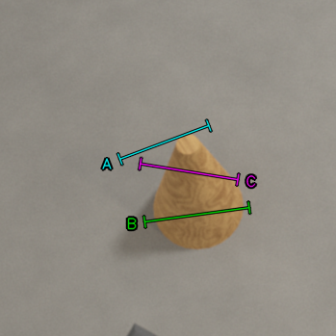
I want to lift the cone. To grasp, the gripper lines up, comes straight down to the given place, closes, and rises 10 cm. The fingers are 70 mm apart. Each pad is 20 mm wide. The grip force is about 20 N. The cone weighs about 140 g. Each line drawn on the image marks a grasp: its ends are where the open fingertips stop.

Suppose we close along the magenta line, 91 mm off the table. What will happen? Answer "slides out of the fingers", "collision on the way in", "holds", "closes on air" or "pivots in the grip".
holds
